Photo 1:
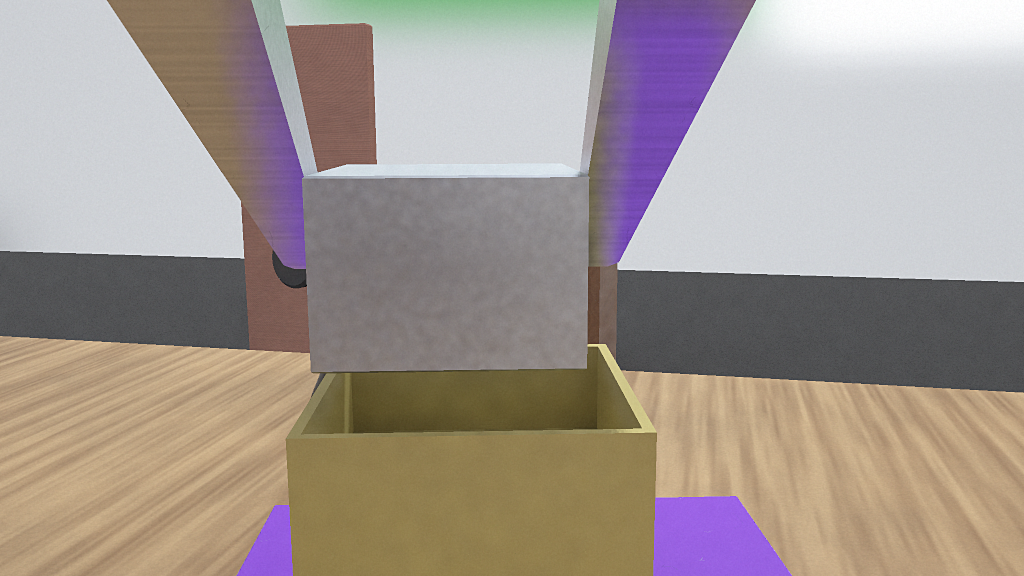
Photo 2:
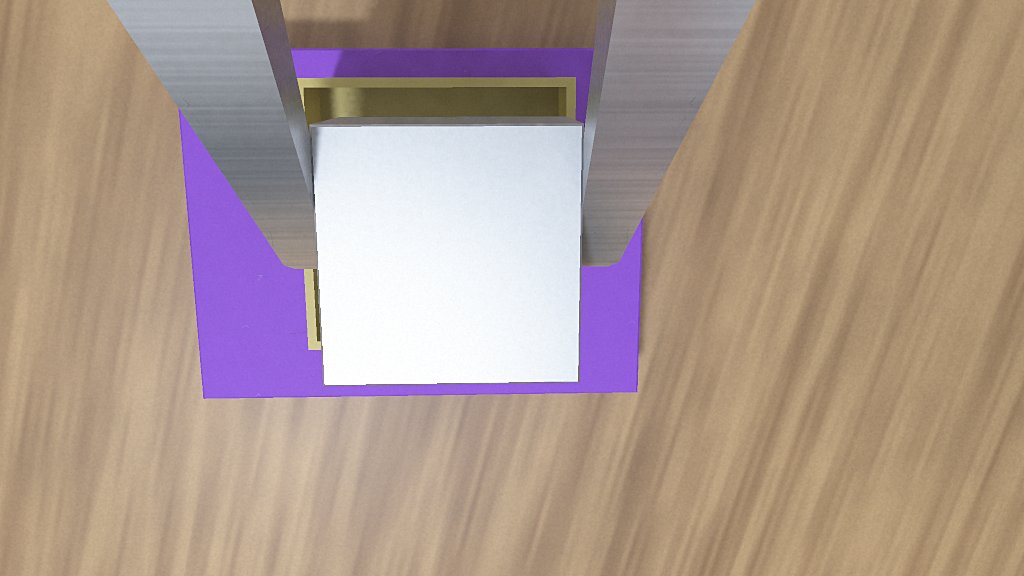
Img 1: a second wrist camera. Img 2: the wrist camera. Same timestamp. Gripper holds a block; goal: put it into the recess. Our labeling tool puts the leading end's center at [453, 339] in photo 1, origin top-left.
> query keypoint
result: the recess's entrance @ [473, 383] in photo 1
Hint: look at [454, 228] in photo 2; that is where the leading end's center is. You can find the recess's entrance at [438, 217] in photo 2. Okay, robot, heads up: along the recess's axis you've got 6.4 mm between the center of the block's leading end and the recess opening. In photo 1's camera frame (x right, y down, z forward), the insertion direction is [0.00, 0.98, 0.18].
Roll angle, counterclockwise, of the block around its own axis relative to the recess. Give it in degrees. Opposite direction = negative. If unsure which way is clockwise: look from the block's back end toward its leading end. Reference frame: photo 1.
0
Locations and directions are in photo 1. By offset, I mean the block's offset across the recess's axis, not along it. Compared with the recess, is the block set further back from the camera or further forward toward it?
Further back
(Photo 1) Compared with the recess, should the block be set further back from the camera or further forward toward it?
Further forward
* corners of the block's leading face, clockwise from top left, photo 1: [350, 316], [562, 313], [587, 370], [310, 374]
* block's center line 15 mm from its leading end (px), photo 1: [452, 238]
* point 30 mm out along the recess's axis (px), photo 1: [471, 179]
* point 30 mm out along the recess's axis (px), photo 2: [428, 250]
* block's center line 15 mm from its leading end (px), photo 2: [452, 245]
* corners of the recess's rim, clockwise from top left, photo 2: [303, 87], [566, 86], [563, 338], [317, 341]
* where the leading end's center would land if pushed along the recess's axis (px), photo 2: [455, 222]
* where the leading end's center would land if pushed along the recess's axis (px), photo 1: [454, 381]
